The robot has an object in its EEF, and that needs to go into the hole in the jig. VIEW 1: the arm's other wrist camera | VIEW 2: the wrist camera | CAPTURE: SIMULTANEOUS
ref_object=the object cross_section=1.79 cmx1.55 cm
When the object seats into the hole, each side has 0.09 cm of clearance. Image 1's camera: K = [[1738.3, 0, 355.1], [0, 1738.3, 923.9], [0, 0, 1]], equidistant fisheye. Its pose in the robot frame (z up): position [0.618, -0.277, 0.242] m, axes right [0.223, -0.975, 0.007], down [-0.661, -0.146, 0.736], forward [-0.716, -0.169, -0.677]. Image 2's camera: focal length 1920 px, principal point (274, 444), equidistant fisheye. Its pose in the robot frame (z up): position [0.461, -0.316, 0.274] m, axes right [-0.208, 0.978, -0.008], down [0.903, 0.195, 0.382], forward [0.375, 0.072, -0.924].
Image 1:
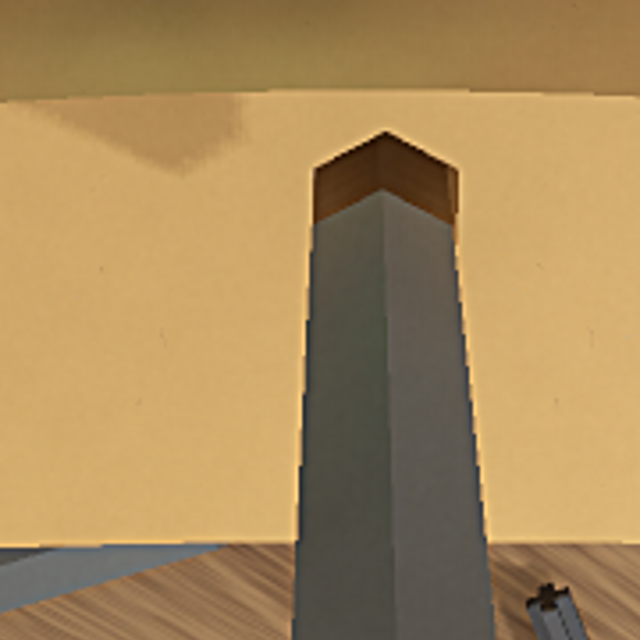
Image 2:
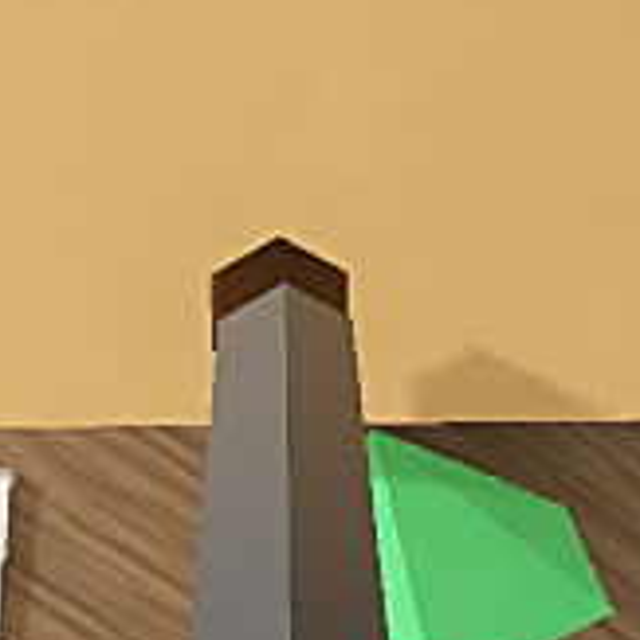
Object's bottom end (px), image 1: (381, 261)
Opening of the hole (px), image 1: (385, 207)
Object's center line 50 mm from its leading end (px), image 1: (388, 506)
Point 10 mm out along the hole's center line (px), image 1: (387, 241)
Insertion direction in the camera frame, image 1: [-0.01, -0.74, 0.68]
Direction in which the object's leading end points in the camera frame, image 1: [0.00, -0.74, 0.68]
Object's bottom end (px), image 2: (286, 355)
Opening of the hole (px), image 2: (280, 312)
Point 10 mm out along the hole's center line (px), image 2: (280, 338)
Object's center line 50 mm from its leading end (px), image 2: (288, 536)
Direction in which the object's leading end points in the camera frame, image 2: [0.00, -0.38, 0.93]
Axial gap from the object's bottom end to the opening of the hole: 15.8 mm
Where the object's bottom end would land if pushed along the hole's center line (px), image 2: (286, 313)
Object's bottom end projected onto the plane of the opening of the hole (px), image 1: (379, 205)
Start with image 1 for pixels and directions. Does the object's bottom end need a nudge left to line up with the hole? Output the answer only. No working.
No
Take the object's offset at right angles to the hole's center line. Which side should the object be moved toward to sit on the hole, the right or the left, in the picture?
right
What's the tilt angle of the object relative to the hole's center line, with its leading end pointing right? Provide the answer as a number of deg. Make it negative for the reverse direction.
0.4
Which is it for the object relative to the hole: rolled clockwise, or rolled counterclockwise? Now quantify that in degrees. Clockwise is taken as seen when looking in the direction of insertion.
0.0°
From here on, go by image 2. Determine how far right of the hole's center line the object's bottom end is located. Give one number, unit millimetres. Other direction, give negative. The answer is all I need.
0.7
